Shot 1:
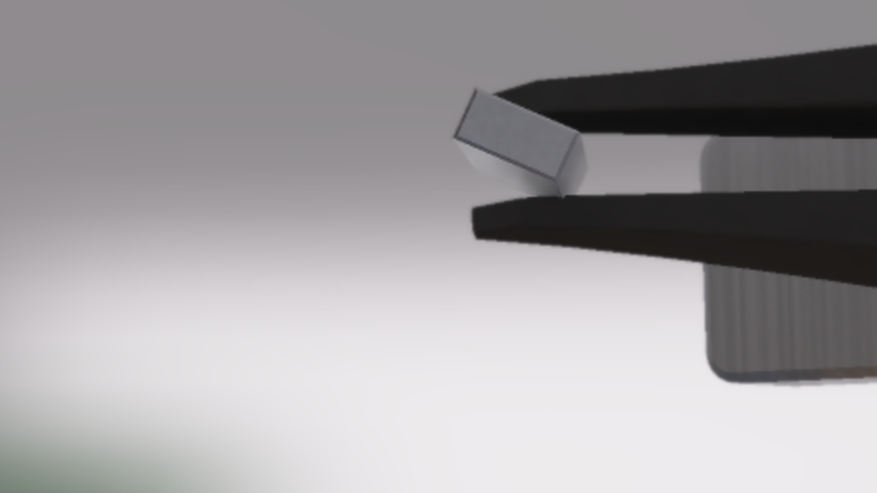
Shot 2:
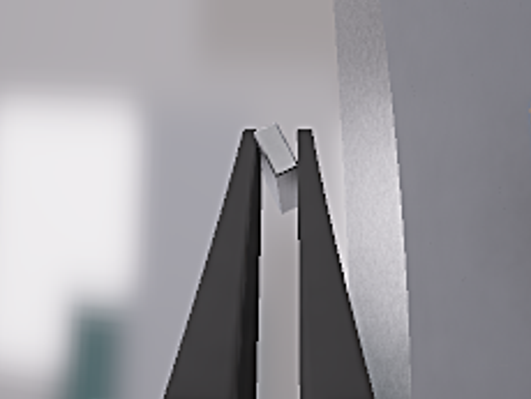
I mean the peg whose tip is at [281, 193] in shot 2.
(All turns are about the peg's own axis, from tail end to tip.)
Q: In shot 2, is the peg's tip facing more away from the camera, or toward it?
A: Away

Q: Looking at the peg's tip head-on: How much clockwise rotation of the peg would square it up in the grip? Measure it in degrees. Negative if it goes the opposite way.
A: -26.0

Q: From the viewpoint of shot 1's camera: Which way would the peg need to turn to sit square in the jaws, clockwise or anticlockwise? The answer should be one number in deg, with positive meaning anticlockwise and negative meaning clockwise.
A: +26.0

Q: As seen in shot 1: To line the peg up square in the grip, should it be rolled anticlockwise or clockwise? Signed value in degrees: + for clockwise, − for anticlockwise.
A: -26.0

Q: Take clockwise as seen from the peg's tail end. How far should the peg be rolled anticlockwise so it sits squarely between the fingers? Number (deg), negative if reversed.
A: -26.0
